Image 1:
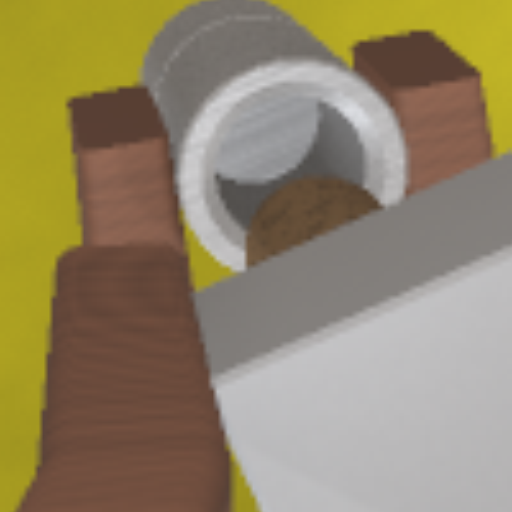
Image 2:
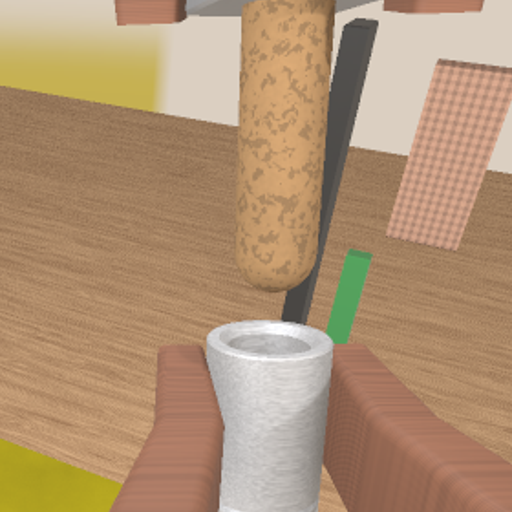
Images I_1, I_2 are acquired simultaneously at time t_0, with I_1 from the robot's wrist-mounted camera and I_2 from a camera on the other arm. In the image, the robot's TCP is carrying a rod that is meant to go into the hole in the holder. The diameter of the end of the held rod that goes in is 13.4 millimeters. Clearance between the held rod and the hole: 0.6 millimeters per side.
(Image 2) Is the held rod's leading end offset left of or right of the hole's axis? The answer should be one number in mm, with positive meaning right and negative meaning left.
0

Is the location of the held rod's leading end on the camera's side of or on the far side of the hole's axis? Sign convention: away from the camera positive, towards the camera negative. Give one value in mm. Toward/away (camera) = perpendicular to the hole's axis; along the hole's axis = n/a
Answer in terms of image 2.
-4

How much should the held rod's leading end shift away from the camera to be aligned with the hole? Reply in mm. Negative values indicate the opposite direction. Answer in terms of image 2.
4

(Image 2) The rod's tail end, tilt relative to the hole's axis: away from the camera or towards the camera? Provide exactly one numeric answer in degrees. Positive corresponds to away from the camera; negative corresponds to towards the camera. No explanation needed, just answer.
1
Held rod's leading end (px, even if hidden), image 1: [308, 233]
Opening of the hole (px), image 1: [293, 173]
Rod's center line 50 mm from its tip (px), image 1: [429, 414]
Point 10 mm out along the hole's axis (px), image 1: [310, 197]
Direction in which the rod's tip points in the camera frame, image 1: [-0.03, -0.27, 0.96]
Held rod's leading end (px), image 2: [273, 290]
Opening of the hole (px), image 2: [269, 337]
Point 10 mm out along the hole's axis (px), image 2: [272, 283]
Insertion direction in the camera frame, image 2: [0.02, 0.94, 0.35]
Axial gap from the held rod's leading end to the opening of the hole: 10 mm
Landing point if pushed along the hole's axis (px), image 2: [269, 344]
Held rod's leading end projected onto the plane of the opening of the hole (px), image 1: [292, 209]
